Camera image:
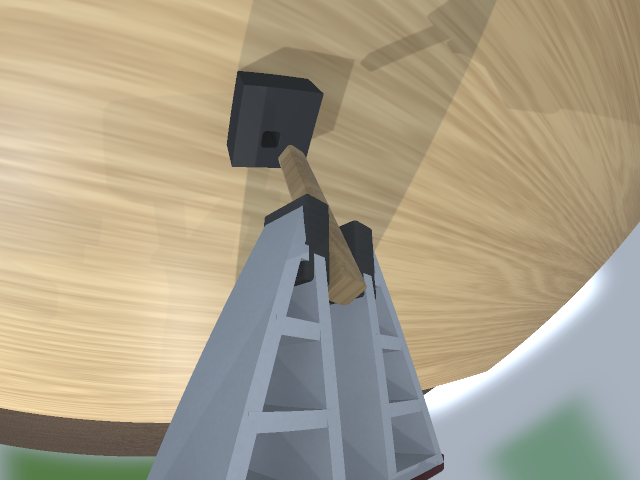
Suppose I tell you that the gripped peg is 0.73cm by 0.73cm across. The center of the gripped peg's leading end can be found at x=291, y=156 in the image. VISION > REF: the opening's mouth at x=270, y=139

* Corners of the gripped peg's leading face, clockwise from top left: x=289, y=143, x=305, y=154, x=292, y=169, x=276, y=159
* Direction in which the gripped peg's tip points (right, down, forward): [-0.25, -0.64, 0.73]
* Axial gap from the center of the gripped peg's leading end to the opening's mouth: 27 mm
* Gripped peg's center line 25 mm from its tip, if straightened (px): x=313, y=198
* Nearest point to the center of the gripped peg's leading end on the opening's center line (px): x=286, y=173
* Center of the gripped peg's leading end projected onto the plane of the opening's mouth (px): x=274, y=125
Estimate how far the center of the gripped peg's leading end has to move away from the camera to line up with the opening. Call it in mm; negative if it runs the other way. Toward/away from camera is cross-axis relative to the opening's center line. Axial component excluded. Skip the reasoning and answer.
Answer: 5
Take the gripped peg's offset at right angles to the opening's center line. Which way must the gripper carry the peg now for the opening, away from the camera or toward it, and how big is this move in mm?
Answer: Away from the camera, 5 mm.
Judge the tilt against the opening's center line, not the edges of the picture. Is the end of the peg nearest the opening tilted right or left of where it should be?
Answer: right
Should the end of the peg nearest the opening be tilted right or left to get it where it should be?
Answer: left
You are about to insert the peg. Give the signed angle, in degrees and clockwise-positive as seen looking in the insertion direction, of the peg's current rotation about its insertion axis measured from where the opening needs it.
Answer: +28°
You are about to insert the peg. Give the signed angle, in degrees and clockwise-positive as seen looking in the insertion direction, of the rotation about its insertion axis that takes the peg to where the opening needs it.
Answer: -28°
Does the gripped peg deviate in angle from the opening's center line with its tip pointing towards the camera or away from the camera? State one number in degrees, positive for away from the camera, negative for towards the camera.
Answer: 6
